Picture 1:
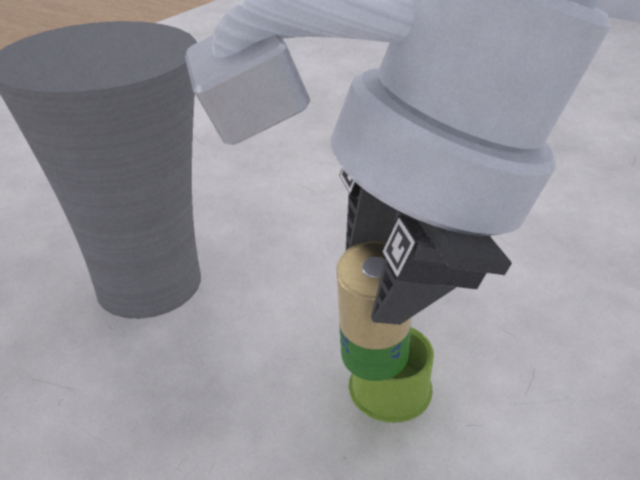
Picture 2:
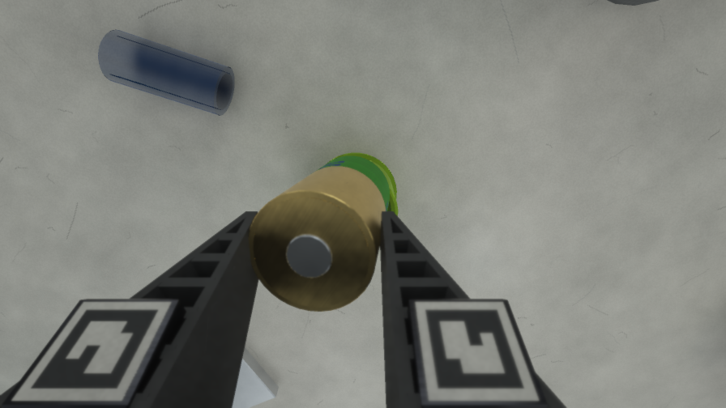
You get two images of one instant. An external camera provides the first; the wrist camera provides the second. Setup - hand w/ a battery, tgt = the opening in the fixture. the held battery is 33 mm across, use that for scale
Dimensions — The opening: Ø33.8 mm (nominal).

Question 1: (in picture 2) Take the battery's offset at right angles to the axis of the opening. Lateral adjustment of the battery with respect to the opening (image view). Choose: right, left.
Right
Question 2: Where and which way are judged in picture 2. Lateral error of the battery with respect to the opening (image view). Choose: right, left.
Left
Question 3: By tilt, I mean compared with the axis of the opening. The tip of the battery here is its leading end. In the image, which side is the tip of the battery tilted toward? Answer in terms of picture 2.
Right
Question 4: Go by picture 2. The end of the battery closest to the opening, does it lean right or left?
It leans right.
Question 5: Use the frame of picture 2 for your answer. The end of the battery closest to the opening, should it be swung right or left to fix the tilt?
It should be swung left.
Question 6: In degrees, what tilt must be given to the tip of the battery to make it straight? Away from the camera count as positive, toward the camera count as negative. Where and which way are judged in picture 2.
-4°
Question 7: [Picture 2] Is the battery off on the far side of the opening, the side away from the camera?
No
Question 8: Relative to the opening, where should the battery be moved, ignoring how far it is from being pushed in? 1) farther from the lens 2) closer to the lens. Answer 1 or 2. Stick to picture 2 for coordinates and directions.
1
